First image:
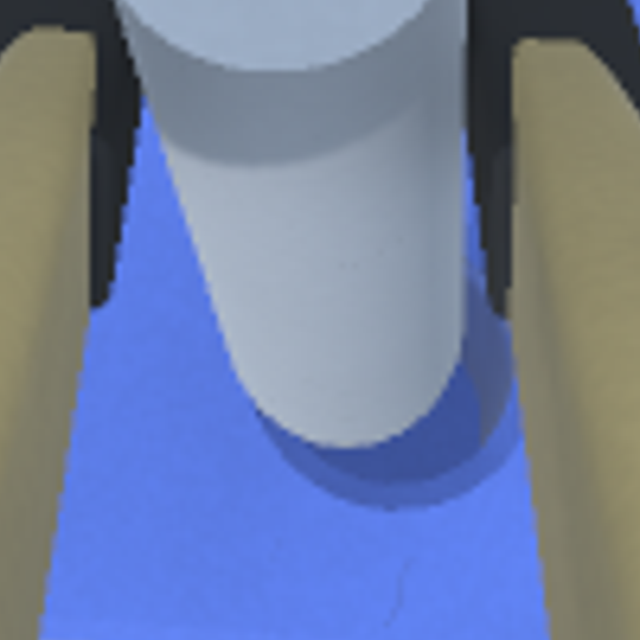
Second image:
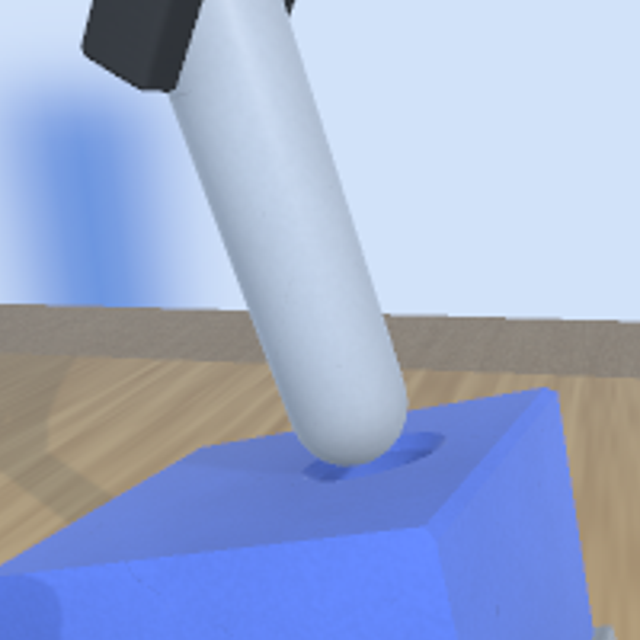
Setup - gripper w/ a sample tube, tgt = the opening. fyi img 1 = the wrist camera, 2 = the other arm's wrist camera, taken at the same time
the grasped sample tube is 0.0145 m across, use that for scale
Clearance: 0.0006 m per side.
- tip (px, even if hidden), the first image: (348, 349)
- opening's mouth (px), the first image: (393, 349)
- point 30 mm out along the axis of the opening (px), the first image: (415, 248)
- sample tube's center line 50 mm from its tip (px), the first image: (304, 63)
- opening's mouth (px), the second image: (373, 456)
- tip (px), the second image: (366, 460)
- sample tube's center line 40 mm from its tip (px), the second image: (245, 109)
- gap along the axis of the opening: 0 mm
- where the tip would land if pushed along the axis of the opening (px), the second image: (367, 462)
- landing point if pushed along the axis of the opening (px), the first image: (348, 350)
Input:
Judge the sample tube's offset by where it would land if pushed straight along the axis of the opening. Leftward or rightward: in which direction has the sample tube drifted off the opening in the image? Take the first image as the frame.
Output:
Leftward
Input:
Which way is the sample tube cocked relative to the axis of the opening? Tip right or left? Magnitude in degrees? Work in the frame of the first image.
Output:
right, 3 degrees
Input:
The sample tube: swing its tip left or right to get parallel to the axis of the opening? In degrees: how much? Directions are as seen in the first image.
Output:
left, 3 degrees
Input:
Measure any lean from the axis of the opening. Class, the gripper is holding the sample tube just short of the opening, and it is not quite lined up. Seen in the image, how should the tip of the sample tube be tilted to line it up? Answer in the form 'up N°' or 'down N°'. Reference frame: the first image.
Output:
up 5°
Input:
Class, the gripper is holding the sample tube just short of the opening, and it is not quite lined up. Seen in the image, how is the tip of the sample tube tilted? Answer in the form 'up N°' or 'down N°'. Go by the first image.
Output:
down 5°
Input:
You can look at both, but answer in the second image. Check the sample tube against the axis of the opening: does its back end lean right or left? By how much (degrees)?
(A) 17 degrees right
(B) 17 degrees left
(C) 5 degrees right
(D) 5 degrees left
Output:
D
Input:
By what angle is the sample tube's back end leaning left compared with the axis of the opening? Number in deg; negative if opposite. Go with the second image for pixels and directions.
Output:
5
